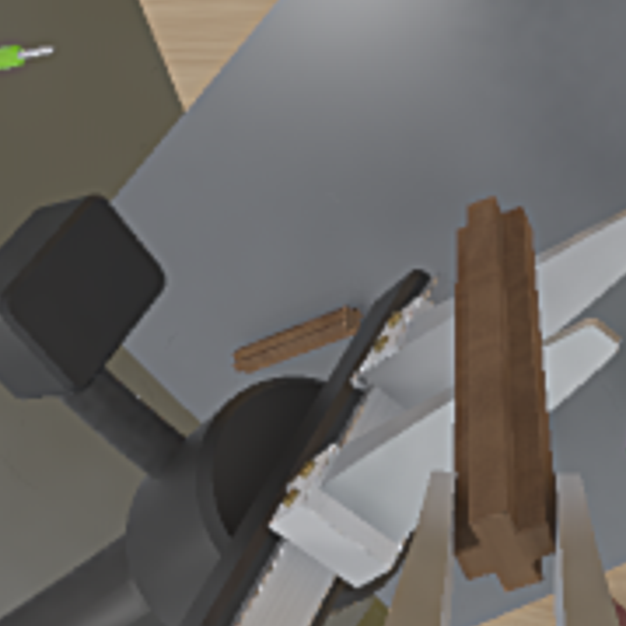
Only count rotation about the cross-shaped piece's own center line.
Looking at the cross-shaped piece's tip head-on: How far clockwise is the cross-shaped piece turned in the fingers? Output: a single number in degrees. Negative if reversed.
+23
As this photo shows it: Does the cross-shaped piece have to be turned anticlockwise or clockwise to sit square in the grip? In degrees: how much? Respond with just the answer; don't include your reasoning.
clockwise, 23 degrees
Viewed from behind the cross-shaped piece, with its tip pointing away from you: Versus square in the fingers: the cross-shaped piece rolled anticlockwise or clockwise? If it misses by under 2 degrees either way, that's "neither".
anticlockwise
